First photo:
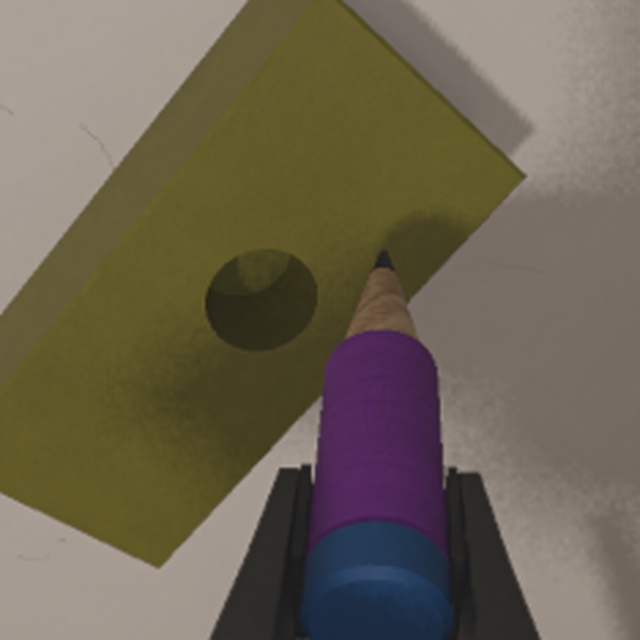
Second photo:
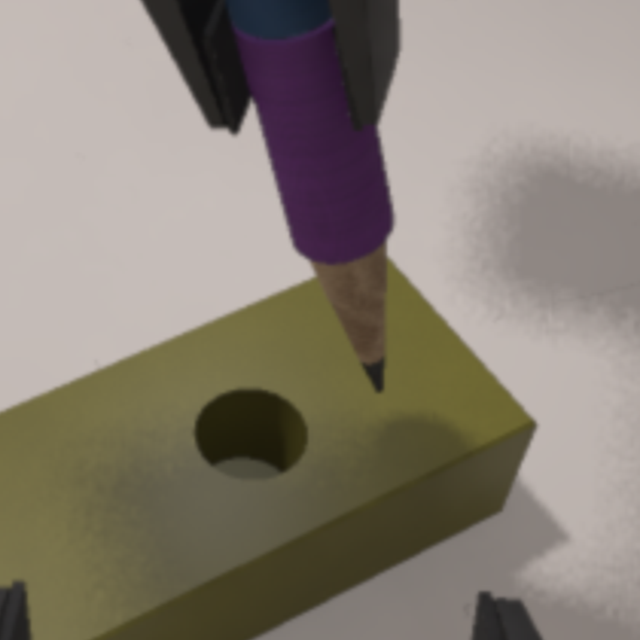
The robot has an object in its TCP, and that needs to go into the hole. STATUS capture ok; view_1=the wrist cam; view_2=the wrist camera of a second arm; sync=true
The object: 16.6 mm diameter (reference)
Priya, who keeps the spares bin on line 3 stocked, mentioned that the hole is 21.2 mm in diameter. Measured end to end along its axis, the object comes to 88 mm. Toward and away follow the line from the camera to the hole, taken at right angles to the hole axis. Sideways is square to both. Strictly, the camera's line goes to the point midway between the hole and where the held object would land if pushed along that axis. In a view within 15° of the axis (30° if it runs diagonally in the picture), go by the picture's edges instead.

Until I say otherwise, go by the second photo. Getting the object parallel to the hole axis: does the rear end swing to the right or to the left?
Right

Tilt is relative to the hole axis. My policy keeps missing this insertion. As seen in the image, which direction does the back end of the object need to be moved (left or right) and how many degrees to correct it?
Right, 17 degrees

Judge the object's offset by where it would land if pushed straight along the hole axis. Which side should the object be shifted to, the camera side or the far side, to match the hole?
The camera side, 8.5 mm.

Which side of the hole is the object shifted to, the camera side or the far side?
The far side, 8.5 mm.

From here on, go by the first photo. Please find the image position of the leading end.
(383, 254)

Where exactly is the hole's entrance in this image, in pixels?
(262, 301)

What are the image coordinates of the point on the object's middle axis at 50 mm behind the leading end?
(380, 420)

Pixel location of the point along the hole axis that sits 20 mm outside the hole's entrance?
(284, 355)

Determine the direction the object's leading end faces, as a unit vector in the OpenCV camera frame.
[0.06, -0.58, 0.81]

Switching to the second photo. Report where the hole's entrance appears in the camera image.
(251, 433)

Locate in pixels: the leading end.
(379, 389)

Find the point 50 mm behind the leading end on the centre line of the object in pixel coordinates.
(330, 175)

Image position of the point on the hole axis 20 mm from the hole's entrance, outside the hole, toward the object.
(258, 364)

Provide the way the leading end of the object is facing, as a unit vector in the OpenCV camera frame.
[0.27, 0.57, 0.78]

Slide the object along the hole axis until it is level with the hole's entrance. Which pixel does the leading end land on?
(373, 416)

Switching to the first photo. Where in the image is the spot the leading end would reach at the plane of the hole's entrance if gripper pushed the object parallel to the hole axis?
(371, 235)
